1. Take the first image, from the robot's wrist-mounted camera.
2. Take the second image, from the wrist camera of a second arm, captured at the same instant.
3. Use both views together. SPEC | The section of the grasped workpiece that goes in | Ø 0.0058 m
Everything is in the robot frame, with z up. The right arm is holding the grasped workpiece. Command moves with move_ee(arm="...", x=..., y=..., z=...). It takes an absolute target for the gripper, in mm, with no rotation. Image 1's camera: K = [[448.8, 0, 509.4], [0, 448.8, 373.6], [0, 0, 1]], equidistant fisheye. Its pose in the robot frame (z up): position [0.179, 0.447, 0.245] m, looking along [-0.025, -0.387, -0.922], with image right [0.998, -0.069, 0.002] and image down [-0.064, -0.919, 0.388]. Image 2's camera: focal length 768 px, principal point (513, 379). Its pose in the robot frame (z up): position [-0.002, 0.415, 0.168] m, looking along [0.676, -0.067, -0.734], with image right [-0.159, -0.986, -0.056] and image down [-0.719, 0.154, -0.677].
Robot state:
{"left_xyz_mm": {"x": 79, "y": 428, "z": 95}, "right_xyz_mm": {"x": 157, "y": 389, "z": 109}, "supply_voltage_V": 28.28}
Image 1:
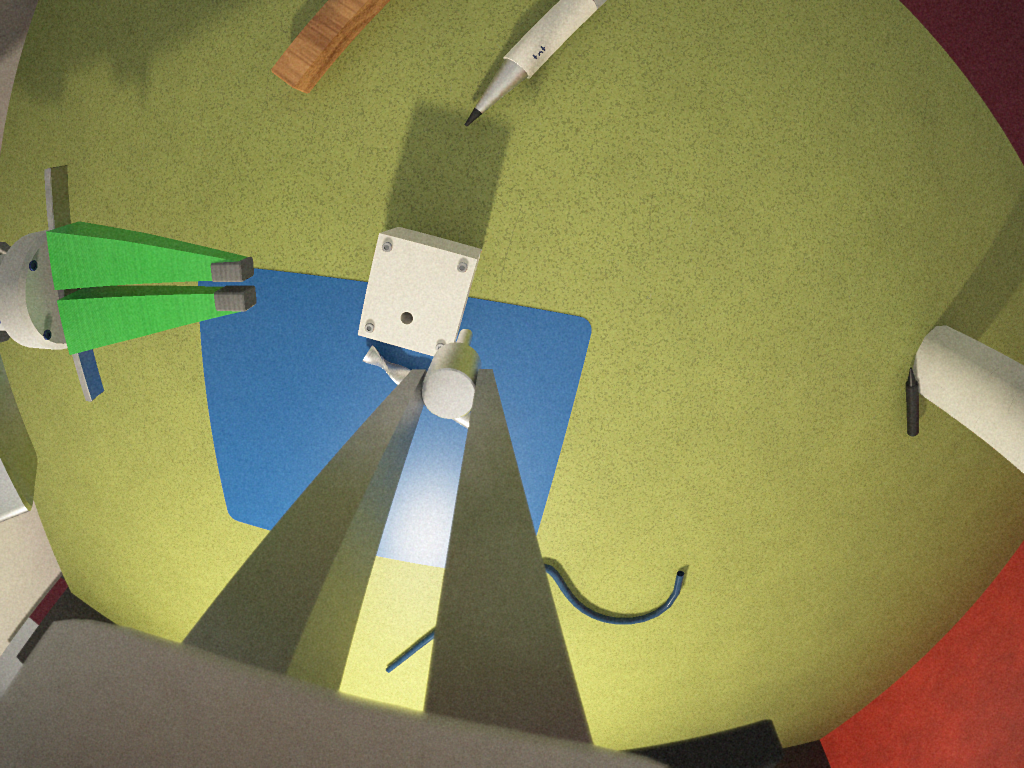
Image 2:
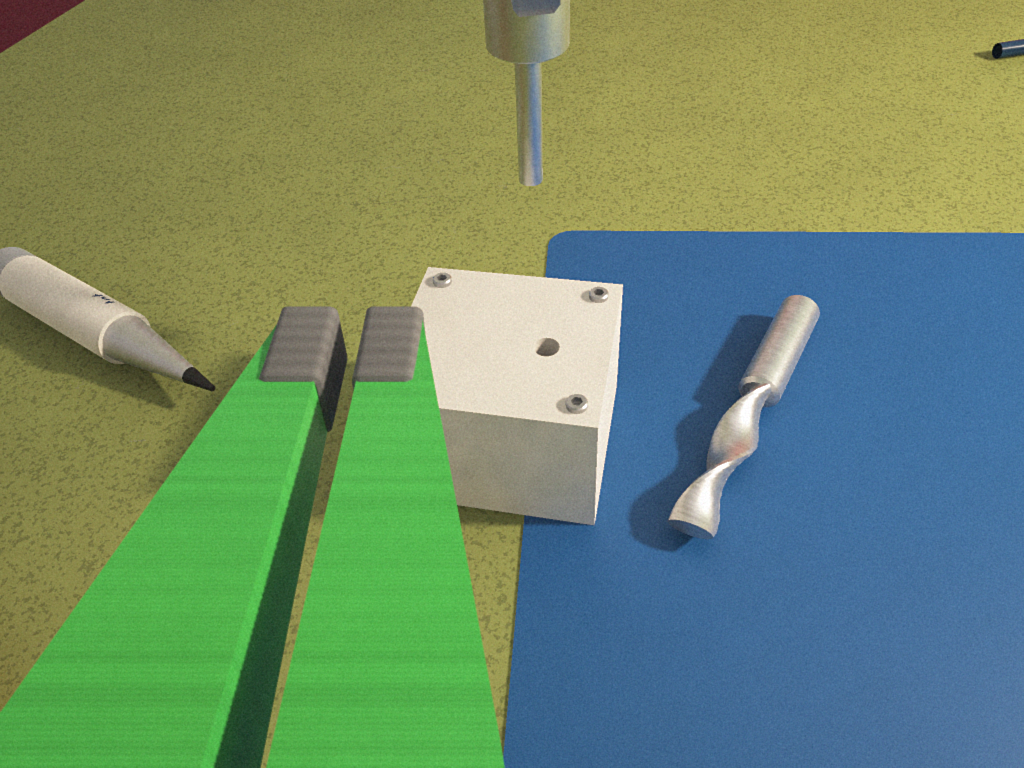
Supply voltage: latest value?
28.28 V

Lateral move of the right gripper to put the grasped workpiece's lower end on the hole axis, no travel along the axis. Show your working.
Now at {"x": 157, "y": 389, "z": 109}
Move by {"x": -31, "y": 3, "z": 0}
x: 157 - 31 = 126
y: 389 + 3 = 392
z: 109 + 0 = 109
So: move_ee(arm="right", x=126, y=392, z=109)

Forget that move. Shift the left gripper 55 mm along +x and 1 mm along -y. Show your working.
Now at {"x": 79, "y": 428, "z": 95}
Move by {"x": 55, "y": -1, "z": 0}
x: 79 + 55 = 134
y: 428 - 1 = 427
z: 95 + 0 = 95
So: move_ee(arm="left", x=134, y=427, z=95)
